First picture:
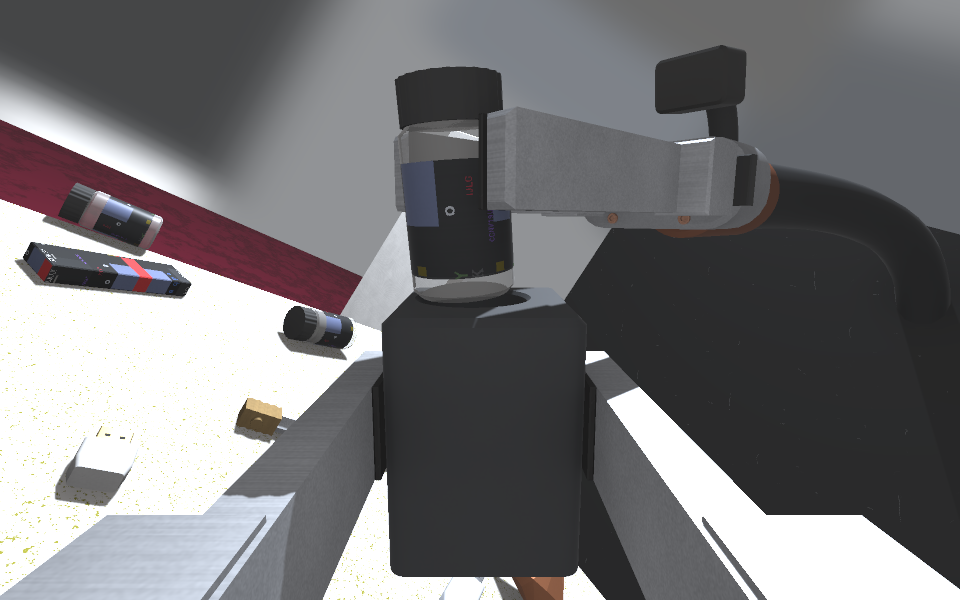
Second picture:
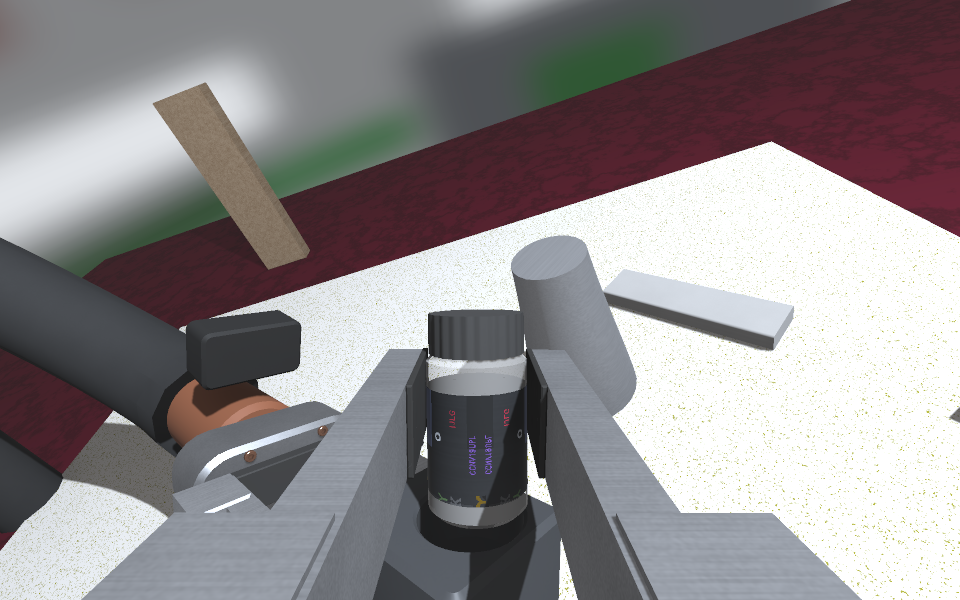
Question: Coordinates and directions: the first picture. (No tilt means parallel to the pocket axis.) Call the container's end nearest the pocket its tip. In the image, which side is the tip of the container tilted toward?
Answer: Right

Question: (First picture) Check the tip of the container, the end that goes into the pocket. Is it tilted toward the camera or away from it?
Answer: Away from it

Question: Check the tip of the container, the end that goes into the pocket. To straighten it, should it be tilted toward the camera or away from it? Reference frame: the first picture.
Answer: Toward the camera

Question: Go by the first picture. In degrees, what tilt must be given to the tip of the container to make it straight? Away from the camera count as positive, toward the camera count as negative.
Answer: -4.7°

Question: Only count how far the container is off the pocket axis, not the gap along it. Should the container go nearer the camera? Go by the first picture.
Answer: Yes

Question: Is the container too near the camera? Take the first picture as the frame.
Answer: No

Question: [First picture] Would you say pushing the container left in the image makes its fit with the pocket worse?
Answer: Yes

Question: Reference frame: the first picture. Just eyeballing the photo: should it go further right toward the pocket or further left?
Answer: It should go further right.

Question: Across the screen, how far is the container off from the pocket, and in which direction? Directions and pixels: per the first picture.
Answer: 2.5 mm to the left
